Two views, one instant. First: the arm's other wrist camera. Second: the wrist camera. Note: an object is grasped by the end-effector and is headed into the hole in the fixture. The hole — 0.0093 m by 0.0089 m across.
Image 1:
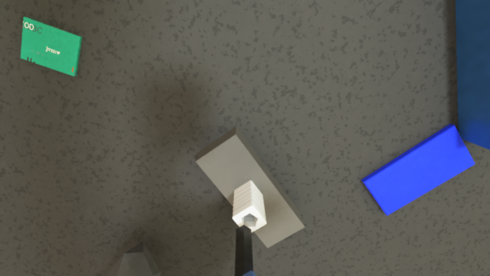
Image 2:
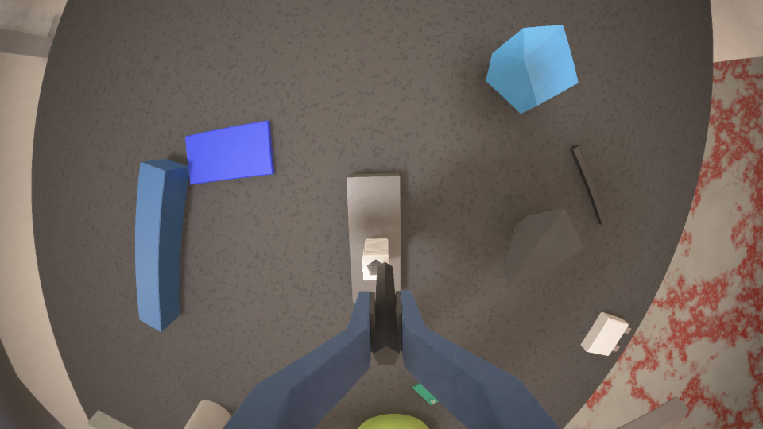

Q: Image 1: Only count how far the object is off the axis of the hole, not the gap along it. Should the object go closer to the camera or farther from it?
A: Closer
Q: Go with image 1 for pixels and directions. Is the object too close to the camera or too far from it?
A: Too far
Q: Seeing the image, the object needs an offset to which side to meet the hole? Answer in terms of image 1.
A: The right
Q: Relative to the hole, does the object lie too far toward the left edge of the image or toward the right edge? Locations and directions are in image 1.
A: It lies too far toward the left edge.
